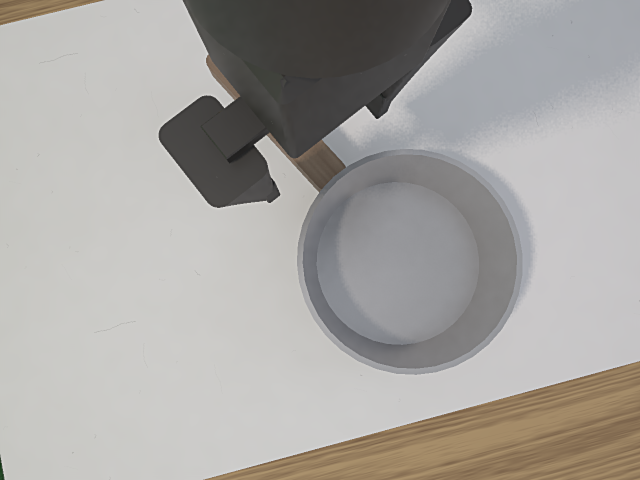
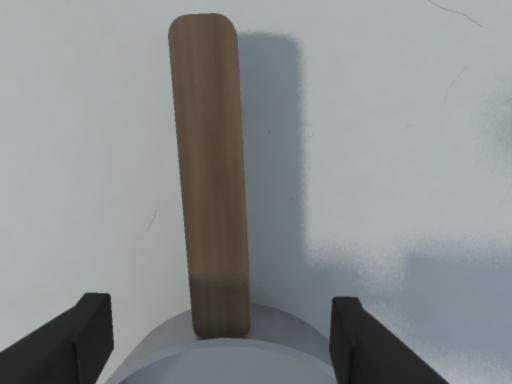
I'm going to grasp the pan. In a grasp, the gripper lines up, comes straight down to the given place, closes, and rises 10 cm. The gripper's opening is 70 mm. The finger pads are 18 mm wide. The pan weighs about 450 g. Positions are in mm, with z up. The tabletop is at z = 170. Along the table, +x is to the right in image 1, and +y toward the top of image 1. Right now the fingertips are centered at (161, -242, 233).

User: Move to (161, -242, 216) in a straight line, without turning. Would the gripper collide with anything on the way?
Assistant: No
